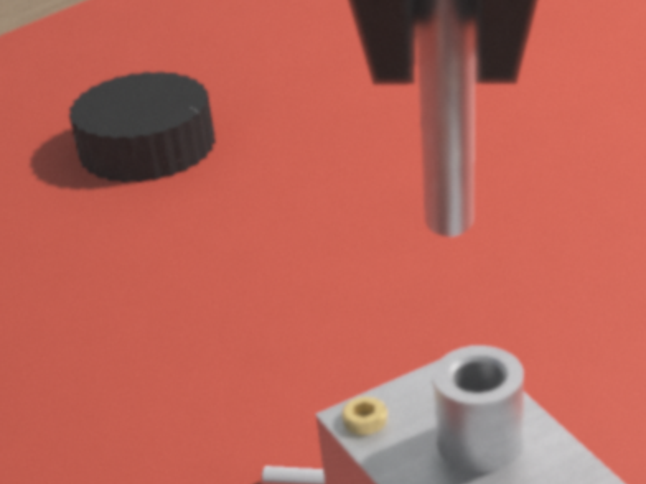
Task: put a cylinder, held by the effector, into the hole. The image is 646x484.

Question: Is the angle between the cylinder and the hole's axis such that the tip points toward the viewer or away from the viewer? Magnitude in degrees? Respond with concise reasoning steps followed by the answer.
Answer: If it were straight, the cylinder would be seen about 57° from end-on
It's seen about 41° from end-on
Its rear end leans 57 - 41 = 16° toward the viewer, so its tip points away from the viewer
Answer: 16 deg away

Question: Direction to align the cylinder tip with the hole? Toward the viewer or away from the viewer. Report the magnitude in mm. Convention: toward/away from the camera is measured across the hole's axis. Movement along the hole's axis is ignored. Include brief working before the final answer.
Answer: Tip at (449, 221), hole at (478, 373)
Gap along the axis ≈ 30.2 mm
Pushed straight in, it lands at (457, 406)
Its miss has a component of 31.7 px toward the viewer
Scale that way ≈ 4.69 px/mm
Offset = 31.7 / 4.69 = 6.8 mm
Answer: 6.8 mm away

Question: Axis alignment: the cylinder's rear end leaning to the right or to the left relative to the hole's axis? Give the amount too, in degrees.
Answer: 1 deg right
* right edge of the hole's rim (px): (503, 372)
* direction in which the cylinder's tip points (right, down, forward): [0.03, 0.62, 0.79]
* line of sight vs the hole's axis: 50 deg
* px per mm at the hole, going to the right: 7.1
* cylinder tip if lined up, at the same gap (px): (471, 191)
